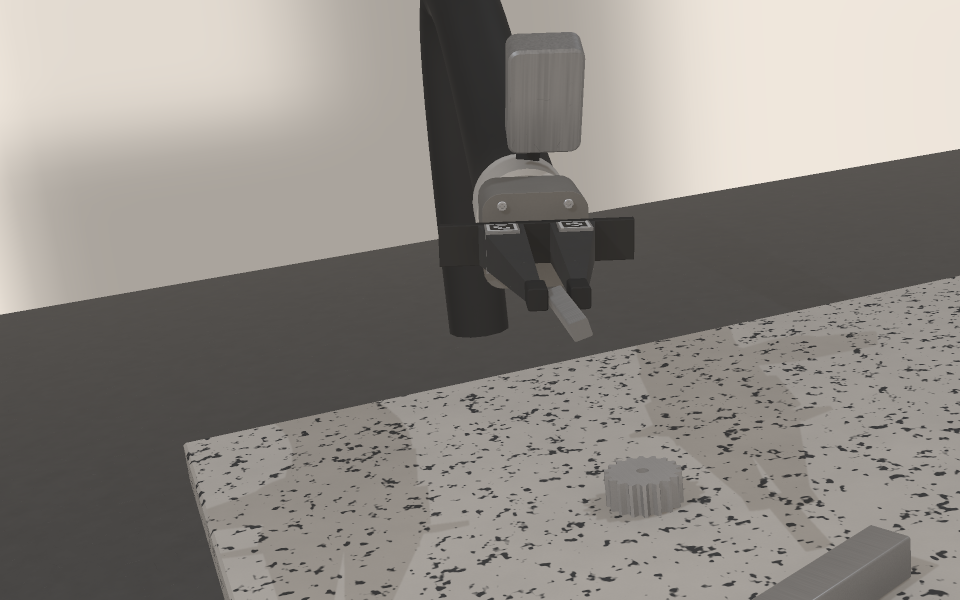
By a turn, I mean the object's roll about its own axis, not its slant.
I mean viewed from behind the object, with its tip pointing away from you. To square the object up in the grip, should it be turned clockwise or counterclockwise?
Counterclockwise
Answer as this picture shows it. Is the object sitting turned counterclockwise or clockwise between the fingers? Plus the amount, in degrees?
Counterclockwise, 18°
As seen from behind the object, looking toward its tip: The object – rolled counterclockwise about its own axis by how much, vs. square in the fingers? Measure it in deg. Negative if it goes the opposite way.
-18
